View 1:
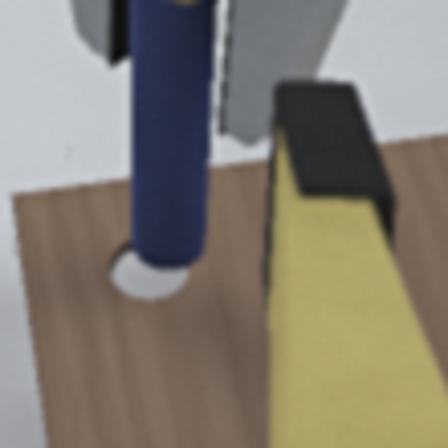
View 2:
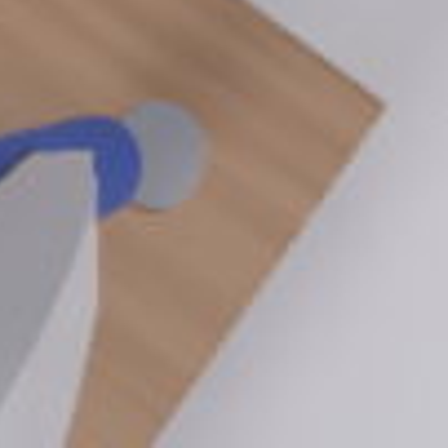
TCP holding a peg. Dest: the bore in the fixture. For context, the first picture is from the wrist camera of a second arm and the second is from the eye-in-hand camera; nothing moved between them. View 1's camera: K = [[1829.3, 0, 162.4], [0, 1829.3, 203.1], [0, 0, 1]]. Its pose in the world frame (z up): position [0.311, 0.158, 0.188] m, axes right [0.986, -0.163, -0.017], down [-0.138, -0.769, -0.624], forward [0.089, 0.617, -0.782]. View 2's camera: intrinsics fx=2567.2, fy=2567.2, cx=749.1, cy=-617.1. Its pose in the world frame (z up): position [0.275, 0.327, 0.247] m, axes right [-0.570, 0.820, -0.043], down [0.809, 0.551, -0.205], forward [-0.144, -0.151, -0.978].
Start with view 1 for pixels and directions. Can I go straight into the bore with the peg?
No. Shift the peg 0.23 cm to the left and 0.22 cm away from the viewer. Then slide it straight in.
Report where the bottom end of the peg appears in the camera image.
(168, 240)
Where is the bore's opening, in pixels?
(149, 266)
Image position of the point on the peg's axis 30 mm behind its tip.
(172, 67)
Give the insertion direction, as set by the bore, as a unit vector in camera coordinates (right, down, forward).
[0.02, 0.62, 0.78]
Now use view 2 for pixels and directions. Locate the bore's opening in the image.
(153, 156)
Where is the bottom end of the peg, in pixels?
(92, 167)
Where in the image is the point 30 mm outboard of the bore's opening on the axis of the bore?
(48, 191)
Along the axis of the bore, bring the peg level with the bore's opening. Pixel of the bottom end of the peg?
(117, 158)
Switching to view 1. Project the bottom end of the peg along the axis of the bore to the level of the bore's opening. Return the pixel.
(169, 280)
